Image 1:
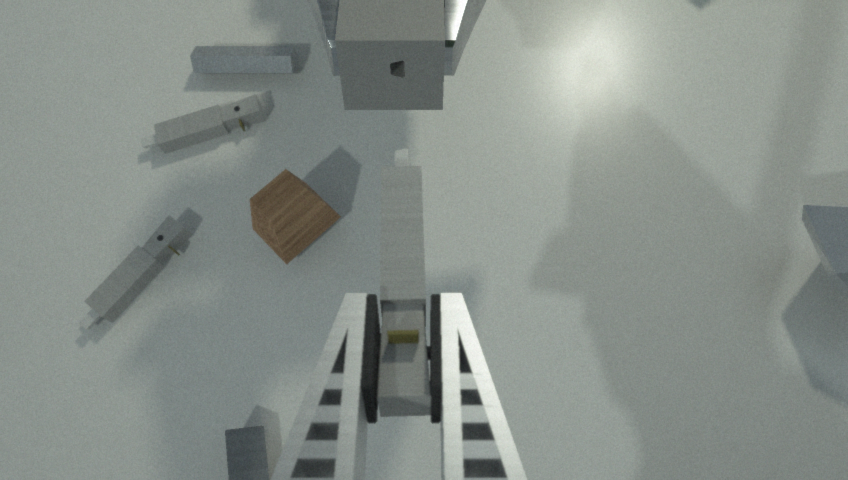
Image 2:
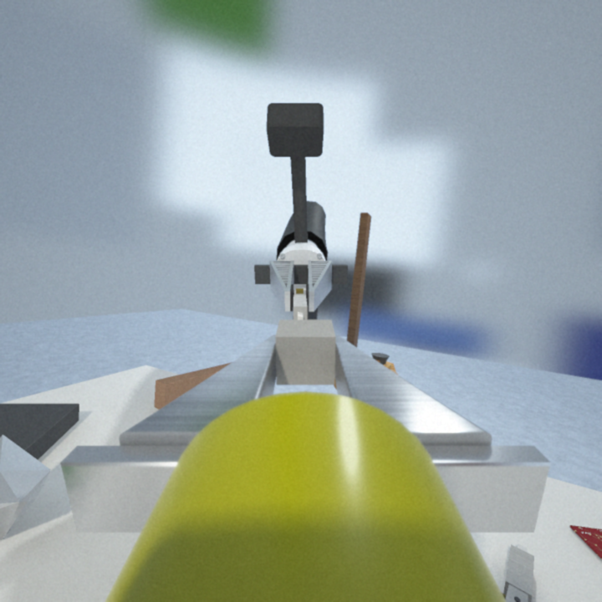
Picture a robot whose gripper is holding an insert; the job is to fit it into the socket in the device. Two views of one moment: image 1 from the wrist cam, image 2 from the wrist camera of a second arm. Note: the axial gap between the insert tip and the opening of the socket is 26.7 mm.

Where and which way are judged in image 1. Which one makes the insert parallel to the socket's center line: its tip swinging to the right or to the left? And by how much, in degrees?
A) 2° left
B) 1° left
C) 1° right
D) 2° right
D
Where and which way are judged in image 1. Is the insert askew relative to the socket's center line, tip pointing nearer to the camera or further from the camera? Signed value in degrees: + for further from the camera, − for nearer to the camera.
0
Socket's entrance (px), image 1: (397, 69)
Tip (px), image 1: (401, 155)
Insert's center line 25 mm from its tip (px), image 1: (402, 252)
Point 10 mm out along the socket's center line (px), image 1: (396, 99)
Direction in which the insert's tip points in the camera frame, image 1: [-0.03, -0.83, 0.55]
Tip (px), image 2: (300, 319)
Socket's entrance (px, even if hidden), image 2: (302, 336)
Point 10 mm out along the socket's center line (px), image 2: (302, 329)
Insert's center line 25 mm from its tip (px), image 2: (299, 307)
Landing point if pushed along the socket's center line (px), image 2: (299, 336)
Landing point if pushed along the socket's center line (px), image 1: (403, 69)
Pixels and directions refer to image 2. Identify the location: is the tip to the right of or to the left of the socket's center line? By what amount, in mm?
1.5 mm left
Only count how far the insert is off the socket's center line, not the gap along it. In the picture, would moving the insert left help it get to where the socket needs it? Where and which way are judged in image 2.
No
